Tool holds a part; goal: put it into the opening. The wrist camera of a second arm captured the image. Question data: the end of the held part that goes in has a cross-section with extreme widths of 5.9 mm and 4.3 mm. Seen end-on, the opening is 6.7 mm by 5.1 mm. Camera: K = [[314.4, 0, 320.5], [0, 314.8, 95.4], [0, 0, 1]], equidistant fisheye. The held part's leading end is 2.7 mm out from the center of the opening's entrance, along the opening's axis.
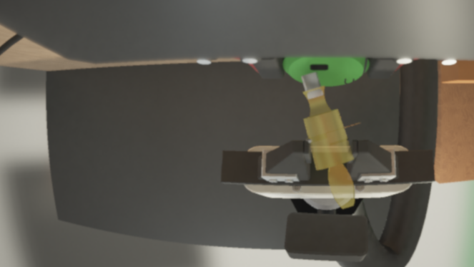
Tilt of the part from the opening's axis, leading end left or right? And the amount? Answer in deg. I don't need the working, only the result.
left, 17 degrees
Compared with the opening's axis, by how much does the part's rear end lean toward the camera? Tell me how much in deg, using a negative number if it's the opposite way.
-23
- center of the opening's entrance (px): [319, 67]
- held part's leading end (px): [309, 74]
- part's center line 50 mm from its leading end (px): [346, 202]
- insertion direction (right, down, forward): [0.00, -0.93, 0.36]
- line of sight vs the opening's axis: 64 degrees
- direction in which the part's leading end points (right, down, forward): [-0.28, -0.96, -0.03]
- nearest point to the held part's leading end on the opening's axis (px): [319, 74]
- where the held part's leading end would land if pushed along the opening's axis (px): [309, 67]
